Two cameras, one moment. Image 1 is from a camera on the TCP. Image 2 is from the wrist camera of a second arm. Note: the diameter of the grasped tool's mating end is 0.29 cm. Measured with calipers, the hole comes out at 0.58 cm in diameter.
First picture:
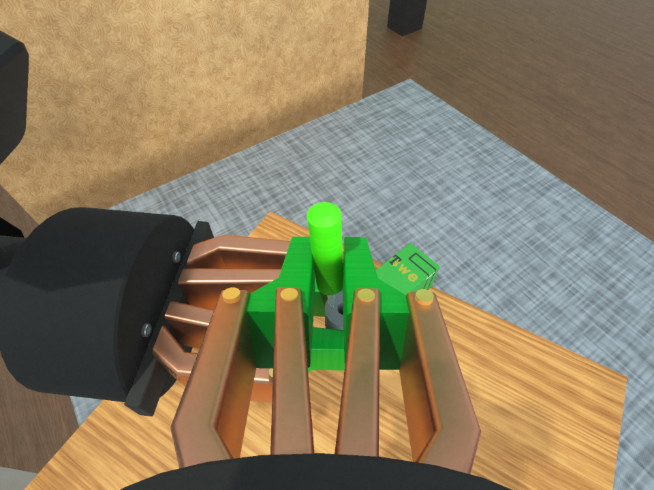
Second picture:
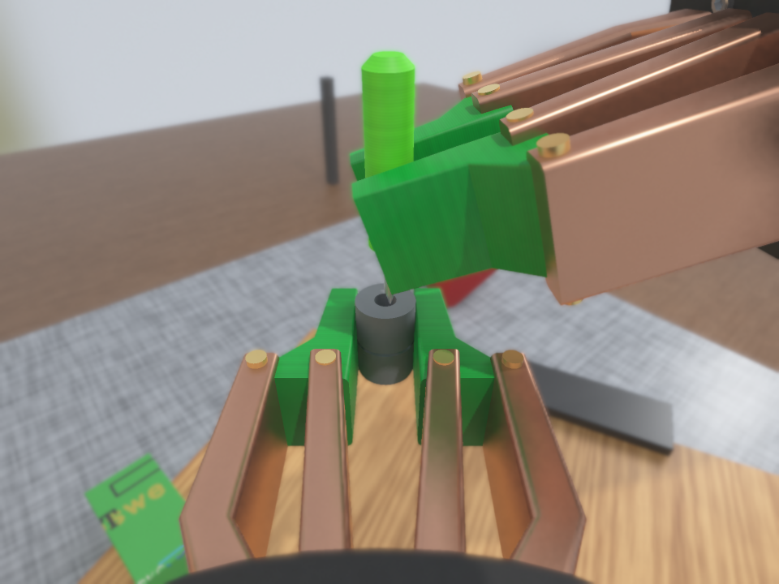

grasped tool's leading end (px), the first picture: [332, 307]
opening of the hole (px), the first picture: [344, 308]
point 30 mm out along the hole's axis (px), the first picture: [347, 265]
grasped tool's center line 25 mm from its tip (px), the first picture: [329, 271]
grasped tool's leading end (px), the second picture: [390, 303]
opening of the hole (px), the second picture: [385, 299]
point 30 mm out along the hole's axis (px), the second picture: [384, 189]
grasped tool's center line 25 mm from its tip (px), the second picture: [389, 212]
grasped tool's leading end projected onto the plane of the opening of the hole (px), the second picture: [390, 311]
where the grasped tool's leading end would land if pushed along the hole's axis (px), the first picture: [332, 310]

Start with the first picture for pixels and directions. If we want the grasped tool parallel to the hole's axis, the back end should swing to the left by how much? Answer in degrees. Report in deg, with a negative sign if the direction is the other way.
-3

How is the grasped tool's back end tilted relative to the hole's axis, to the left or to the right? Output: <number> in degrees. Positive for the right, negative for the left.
-3

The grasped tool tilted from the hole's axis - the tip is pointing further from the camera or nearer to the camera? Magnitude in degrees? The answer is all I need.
1° nearer

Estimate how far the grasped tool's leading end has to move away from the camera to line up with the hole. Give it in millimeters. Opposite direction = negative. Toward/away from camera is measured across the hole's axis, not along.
1

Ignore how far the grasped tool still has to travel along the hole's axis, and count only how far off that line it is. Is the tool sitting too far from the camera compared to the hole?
No
